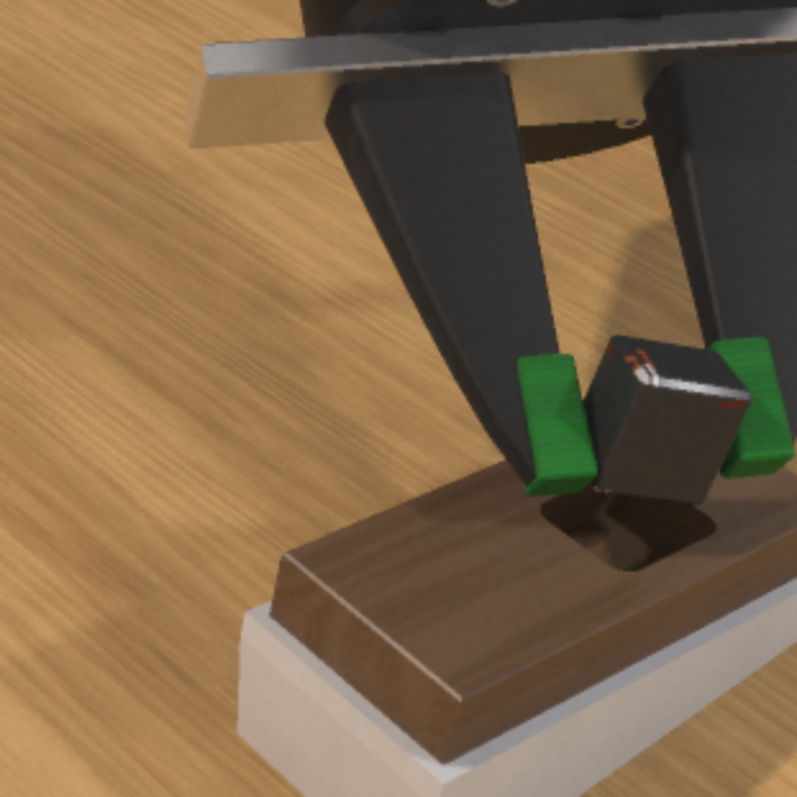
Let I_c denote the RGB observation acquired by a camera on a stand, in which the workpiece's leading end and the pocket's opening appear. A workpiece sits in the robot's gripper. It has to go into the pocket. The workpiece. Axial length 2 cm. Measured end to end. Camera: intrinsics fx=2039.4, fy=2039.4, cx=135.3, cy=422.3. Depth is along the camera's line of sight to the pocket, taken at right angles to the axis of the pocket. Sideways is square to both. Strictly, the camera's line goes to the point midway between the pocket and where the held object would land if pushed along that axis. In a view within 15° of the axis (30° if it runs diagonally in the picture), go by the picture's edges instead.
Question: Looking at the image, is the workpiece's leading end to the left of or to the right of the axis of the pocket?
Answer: left

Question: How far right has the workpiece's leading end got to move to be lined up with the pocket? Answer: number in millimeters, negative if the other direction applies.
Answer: 1.4

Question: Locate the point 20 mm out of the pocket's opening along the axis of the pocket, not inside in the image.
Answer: (662,412)

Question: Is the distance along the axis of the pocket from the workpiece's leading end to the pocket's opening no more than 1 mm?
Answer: no

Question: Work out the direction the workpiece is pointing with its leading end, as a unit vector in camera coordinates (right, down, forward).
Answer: [-0.26, 0.84, 0.48]

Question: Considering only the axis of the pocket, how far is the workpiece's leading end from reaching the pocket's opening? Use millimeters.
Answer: 9.3 mm

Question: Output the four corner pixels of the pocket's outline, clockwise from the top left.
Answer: (530,508), (631,463), (726,527), (625,577)

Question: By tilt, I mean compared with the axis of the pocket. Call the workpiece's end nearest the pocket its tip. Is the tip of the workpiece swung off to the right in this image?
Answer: No.

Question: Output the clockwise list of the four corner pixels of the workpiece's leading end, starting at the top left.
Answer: (568,447), (666,462), (696,505), (596,491)

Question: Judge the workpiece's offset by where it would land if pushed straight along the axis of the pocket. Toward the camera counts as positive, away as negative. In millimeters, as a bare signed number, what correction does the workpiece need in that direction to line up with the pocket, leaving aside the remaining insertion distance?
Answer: -2.6

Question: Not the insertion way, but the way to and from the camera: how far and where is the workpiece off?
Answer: 2.6 mm too close to the camera

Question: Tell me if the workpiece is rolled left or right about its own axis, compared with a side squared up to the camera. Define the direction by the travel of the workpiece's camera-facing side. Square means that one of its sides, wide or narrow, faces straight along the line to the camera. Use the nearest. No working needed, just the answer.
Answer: right

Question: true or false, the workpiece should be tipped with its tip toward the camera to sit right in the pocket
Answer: false

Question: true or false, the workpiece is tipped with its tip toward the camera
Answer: true

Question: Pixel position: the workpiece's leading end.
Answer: (631,476)

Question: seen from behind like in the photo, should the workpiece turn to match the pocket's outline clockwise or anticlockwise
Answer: anticlockwise

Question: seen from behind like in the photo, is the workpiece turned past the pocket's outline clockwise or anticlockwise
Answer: clockwise

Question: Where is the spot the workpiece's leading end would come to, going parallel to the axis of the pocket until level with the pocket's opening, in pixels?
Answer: (616,524)
